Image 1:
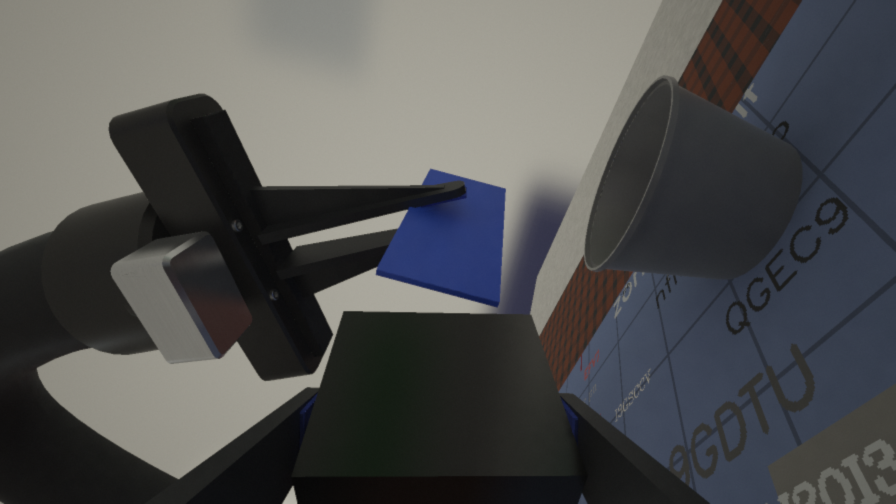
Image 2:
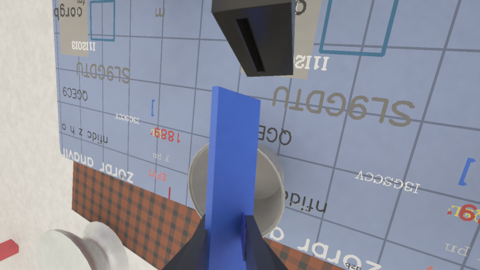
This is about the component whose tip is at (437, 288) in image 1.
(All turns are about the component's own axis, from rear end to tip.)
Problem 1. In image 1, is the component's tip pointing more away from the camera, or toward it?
Toward

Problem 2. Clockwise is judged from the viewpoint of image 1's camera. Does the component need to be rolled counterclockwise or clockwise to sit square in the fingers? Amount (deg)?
Counterclockwise, 27°

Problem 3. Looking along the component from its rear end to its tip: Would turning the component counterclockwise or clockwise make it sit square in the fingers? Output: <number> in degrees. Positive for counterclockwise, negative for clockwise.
-27
